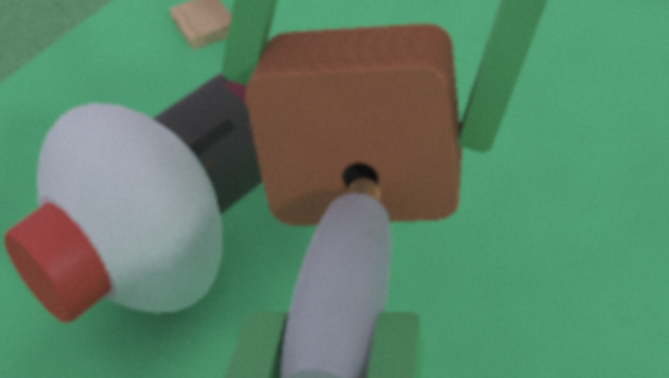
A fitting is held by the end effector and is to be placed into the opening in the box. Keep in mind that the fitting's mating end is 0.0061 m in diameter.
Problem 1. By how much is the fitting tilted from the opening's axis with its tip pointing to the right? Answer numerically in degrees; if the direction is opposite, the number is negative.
0.7
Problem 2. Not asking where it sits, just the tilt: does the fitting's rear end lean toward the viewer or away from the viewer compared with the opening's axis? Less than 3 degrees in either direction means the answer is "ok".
ok
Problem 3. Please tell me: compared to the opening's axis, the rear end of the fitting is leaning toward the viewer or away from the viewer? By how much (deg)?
Away, 0.5 degrees
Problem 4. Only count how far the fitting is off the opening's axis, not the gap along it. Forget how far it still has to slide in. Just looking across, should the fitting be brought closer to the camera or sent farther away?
closer
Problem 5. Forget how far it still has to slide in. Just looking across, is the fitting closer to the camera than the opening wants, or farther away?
farther away
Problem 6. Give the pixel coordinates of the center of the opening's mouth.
[360, 178]
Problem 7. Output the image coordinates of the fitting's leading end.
[364, 191]
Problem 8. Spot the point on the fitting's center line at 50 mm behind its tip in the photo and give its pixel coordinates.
[324, 372]
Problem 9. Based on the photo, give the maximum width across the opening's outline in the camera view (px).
36 px
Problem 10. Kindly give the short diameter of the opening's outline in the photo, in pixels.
29 px
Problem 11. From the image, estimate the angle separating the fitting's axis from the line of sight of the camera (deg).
35.4 degrees
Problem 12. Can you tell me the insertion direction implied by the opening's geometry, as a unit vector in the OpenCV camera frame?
[-0.03, -0.50, 0.87]
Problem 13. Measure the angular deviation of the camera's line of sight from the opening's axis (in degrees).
34.3 degrees
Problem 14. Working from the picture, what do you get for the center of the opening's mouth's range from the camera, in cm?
19.5 cm
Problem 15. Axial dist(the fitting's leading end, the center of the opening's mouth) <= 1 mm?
Yes
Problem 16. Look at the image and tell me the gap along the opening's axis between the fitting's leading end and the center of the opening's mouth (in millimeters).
0.7 mm
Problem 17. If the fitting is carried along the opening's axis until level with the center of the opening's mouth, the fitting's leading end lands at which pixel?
[364, 188]
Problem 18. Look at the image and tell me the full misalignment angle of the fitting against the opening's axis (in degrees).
0.8 degrees
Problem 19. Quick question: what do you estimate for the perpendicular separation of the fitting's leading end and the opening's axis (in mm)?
2.6 mm
